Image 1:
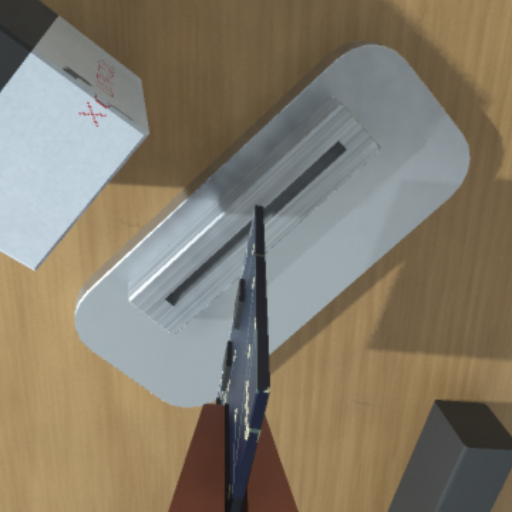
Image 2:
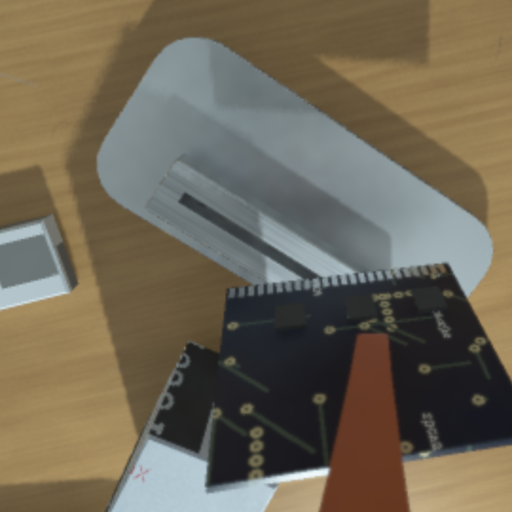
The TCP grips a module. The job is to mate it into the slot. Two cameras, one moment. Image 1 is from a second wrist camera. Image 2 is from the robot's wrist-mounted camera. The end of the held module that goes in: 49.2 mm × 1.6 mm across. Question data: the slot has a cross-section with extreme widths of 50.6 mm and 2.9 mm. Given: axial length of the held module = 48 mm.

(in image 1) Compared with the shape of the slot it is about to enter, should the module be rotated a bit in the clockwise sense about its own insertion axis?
Yes

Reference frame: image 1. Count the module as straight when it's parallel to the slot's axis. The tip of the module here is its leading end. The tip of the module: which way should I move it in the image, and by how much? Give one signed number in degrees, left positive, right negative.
12°

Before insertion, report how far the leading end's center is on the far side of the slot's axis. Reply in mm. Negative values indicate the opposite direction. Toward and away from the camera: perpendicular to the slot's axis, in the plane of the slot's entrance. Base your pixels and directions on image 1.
11.7

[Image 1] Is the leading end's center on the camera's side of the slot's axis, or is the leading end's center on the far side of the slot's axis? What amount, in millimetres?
far side, 11.7 mm
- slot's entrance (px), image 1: [254, 225]
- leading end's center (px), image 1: [237, 311]
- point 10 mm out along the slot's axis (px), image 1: [264, 248]
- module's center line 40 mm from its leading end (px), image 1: [231, 479]
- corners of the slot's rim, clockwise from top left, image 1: [164, 299], [338, 140], [347, 149], [174, 306]
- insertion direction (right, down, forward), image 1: [-0.19, -0.36, 0.92]
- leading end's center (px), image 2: [340, 277]
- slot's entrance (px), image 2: [274, 254]
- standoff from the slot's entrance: 10.0 mm
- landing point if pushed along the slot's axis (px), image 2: [338, 261]
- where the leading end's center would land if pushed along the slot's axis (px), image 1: [229, 285]
